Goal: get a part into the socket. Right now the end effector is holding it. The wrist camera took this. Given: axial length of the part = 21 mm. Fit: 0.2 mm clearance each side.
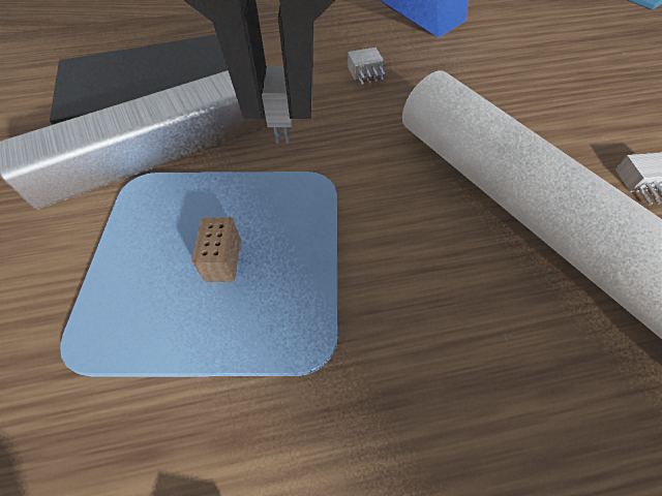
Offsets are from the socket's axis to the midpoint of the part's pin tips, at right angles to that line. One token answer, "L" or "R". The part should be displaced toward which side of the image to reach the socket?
L
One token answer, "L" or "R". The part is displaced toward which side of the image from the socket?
R
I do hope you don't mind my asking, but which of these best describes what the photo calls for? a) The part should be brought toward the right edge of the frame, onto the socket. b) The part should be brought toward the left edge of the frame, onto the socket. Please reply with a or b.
b
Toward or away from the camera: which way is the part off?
Away from the camera
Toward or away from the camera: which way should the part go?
Toward the camera
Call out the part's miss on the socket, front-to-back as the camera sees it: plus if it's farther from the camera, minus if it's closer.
+33.5 mm
